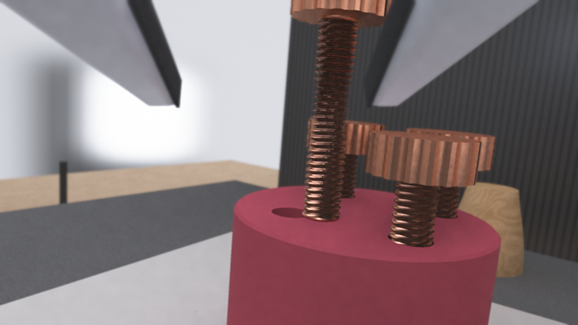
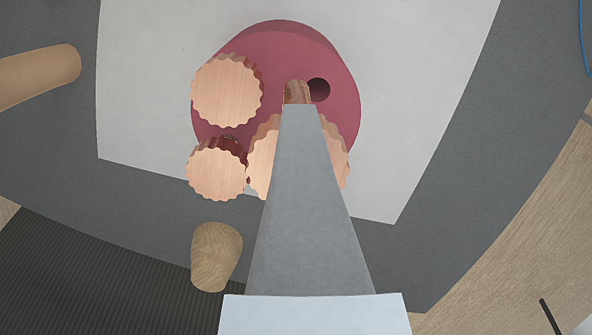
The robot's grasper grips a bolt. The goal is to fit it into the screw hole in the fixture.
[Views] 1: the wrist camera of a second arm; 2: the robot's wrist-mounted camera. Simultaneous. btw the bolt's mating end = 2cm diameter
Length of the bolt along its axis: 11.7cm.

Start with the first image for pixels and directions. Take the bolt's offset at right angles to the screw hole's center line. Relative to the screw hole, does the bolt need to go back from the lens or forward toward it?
Back from the lens, 3.7 mm.
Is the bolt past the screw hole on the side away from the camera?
No
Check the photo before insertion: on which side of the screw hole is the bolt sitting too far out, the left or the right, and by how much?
The right, 15.7 mm
